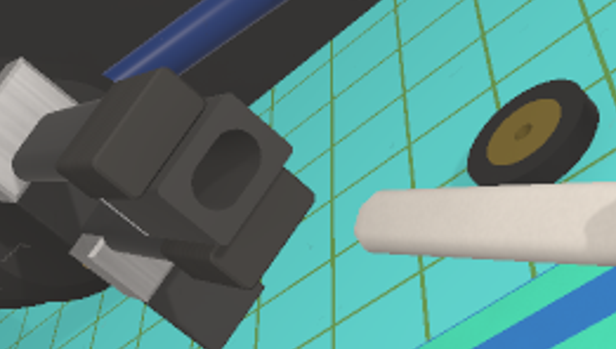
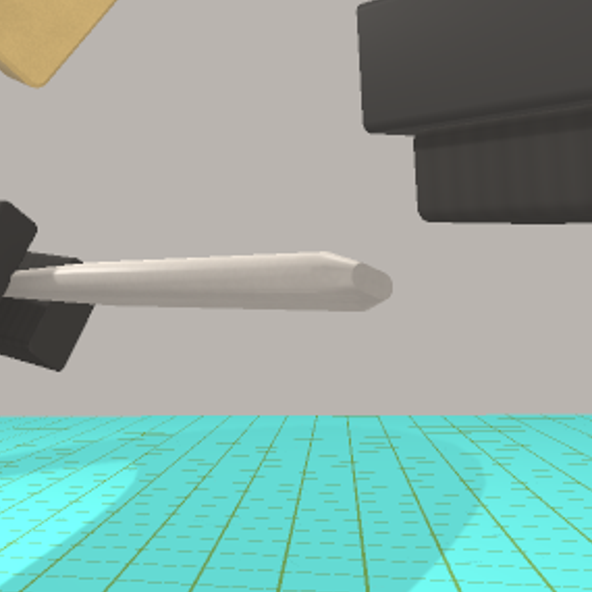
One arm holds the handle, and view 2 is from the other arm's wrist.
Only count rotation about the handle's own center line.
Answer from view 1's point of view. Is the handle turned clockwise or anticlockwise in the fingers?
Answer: clockwise

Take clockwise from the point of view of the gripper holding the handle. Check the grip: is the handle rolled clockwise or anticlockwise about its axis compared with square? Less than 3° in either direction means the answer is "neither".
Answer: clockwise

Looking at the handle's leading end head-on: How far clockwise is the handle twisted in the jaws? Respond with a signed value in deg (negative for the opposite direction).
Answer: -12

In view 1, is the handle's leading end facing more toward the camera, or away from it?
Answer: away
